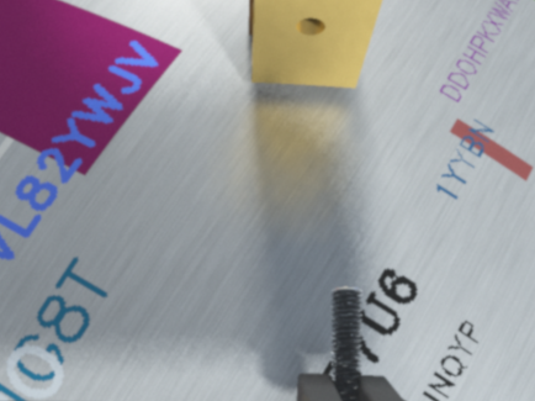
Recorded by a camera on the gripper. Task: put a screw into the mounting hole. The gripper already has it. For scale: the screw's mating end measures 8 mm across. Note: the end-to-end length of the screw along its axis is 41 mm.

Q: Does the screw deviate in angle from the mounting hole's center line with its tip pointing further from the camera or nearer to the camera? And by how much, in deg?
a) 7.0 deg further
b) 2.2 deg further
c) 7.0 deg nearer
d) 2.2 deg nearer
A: c

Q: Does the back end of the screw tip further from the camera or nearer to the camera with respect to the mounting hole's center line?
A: further

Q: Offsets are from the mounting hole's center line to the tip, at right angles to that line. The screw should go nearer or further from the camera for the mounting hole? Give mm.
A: Nearer, 2.3 mm.

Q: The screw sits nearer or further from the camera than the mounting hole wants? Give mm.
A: Further, 2.3 mm.
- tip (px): [346, 289]
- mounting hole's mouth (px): [310, 26]
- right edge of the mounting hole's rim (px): [325, 26]
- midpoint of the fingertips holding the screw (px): [341, 392]
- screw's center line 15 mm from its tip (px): [346, 349]
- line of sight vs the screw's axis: 80.6 deg
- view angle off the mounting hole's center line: 50.9 deg
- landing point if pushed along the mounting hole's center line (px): [338, 31]
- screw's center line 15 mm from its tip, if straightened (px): [347, 348]
